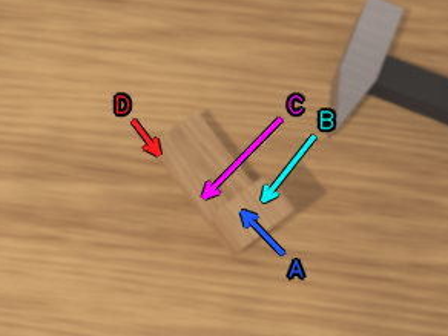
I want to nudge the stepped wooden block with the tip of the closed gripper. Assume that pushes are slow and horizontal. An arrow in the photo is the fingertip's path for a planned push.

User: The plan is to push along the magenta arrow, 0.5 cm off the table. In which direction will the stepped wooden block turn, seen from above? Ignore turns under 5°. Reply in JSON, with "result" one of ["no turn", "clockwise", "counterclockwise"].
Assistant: {"result": "counterclockwise"}
